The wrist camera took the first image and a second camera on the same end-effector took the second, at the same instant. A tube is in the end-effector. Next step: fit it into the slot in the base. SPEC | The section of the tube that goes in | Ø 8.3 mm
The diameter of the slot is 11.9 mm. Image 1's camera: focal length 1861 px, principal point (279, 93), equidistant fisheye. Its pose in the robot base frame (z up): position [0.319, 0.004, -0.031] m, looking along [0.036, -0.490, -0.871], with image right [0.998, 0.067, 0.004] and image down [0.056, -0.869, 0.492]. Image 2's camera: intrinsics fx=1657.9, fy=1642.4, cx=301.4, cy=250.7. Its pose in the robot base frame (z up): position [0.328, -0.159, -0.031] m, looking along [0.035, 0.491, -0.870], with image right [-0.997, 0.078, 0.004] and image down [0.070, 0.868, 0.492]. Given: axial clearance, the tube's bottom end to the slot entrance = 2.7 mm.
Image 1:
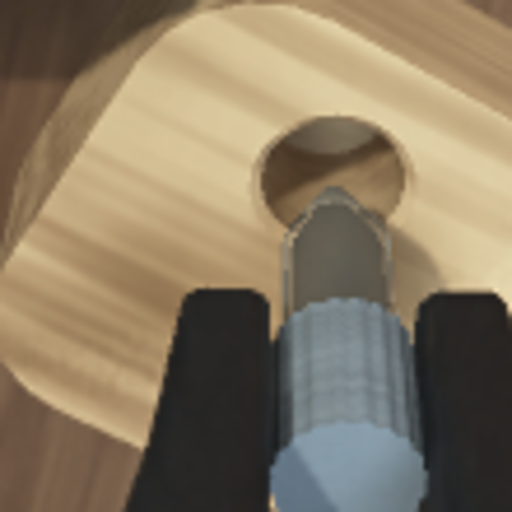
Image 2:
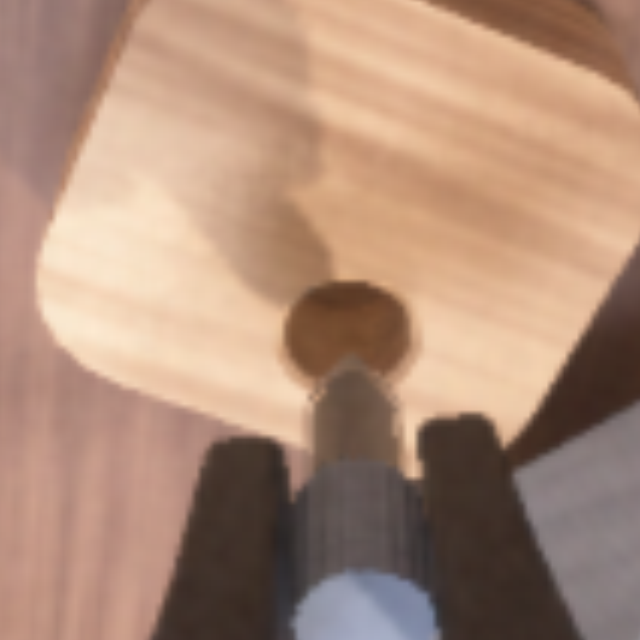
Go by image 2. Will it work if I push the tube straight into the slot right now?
Yes. It's lined up and straight, so slide it straight in.
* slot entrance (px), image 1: (333, 187)
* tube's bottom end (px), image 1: (333, 196)
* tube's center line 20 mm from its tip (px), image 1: (341, 347)
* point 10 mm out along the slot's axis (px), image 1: (337, 257)
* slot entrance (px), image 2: (347, 339)
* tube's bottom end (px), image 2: (350, 363)
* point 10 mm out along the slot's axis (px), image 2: (351, 401)
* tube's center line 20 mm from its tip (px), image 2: (358, 500)
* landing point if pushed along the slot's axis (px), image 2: (349, 347)
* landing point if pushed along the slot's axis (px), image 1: (332, 178)

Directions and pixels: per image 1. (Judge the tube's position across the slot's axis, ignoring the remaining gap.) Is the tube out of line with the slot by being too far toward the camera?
Yes

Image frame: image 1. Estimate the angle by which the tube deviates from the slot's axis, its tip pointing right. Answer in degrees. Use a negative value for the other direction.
0
